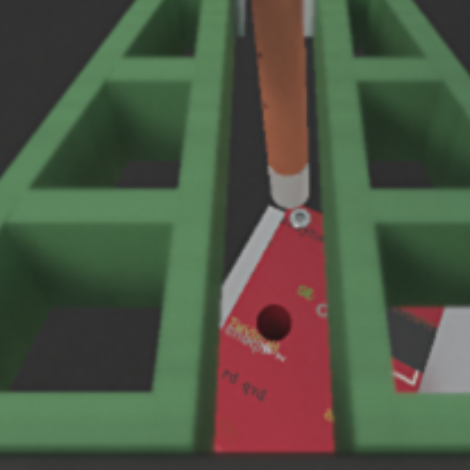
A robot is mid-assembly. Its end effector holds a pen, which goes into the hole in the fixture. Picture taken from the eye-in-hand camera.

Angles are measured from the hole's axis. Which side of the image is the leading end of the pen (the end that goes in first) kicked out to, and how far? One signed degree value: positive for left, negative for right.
-3°

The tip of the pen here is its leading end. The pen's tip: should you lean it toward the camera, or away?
toward

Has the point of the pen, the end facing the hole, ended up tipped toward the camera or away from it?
Away from it

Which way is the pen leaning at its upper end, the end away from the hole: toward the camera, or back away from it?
Toward the camera

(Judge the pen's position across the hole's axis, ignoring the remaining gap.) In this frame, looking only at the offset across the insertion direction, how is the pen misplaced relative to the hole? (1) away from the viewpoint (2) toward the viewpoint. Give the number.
1

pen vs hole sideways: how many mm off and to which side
4 mm, right

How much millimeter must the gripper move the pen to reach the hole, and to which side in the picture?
4 mm to the left
